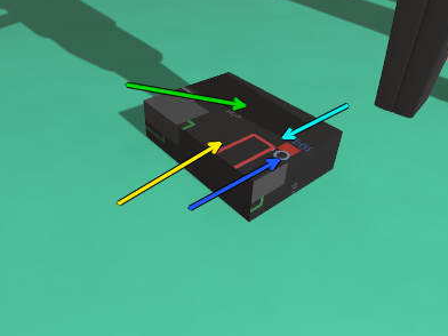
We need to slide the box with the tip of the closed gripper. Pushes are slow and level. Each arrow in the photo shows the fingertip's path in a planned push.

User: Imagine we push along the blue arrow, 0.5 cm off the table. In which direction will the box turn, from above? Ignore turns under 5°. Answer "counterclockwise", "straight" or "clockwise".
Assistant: counterclockwise
